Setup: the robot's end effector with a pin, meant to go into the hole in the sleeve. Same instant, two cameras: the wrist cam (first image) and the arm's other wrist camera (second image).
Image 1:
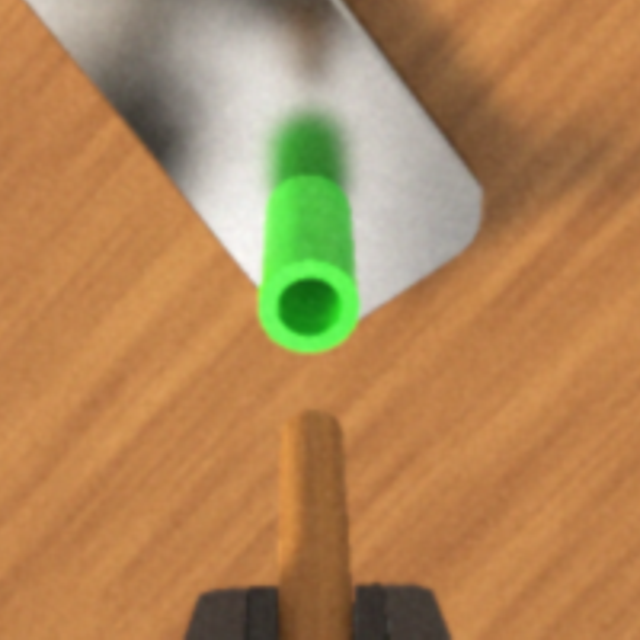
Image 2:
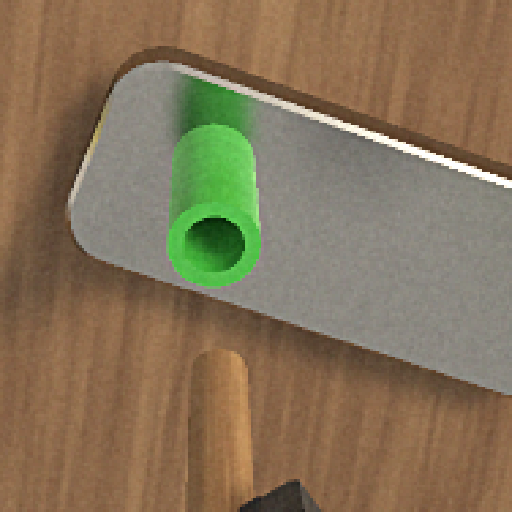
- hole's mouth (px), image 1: [309, 307]
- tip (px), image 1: [312, 437]
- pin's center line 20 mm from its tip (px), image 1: [315, 605]
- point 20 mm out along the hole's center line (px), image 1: [311, 424]
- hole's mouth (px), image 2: [214, 244]
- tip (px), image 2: [218, 374]
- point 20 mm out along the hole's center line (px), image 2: [215, 351]
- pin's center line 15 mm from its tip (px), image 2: [220, 485]
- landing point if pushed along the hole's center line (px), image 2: [216, 249]
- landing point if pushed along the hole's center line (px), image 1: [309, 301]
